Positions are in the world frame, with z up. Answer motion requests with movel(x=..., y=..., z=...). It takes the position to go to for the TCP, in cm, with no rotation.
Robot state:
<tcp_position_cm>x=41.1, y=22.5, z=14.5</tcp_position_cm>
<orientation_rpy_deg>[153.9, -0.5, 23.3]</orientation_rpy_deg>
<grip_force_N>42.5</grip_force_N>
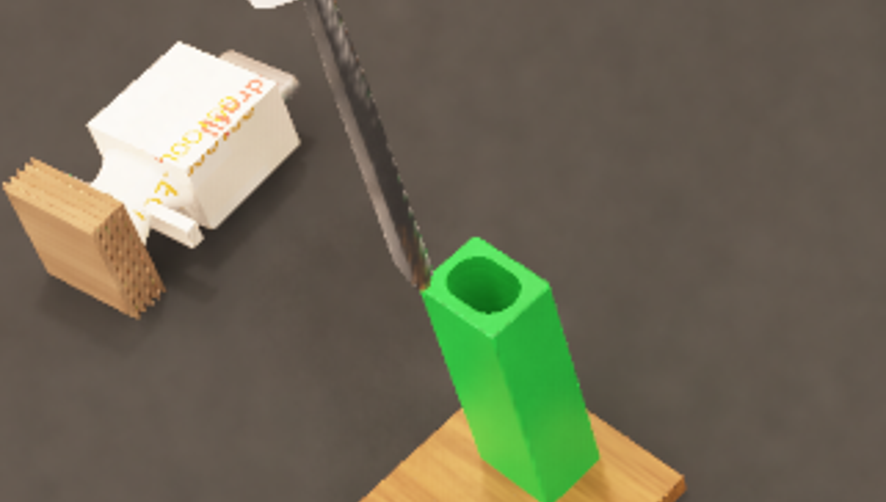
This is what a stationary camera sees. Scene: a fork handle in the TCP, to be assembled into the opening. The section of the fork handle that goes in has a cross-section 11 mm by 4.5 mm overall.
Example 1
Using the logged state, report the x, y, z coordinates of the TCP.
x=41.1, y=22.5, z=14.5

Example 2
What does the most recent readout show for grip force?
42.5 N
